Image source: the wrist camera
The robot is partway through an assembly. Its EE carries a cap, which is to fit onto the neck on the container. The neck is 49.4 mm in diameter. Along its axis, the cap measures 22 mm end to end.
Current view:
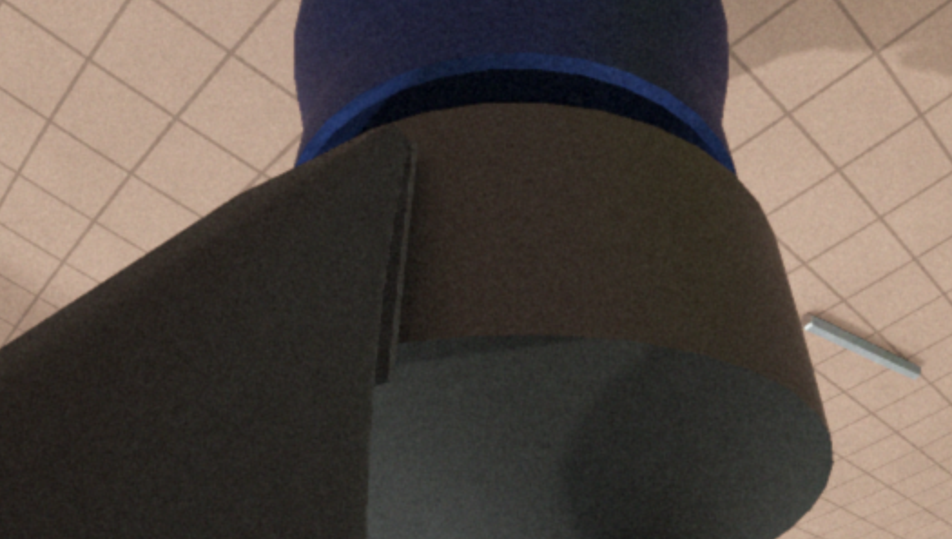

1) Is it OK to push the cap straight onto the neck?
Yes. It's lined up and straight, so slide it straight on.
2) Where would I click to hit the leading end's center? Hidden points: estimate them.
[514, 312]
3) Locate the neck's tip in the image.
[514, 250]
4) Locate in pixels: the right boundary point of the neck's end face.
[731, 244]
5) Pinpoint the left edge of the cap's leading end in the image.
[256, 310]
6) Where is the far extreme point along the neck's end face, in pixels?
[516, 372]
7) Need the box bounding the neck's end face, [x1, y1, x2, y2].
[294, 68, 735, 372]
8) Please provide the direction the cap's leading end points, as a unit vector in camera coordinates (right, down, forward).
[0.00, -0.67, 0.75]
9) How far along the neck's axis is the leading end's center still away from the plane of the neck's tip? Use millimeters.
8.2 mm
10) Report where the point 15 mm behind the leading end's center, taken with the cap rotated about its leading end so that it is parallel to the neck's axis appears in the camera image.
[516, 445]
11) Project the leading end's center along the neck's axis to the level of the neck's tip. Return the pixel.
[513, 251]
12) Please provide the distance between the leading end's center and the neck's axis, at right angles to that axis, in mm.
0.2
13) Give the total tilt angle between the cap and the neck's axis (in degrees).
0.3
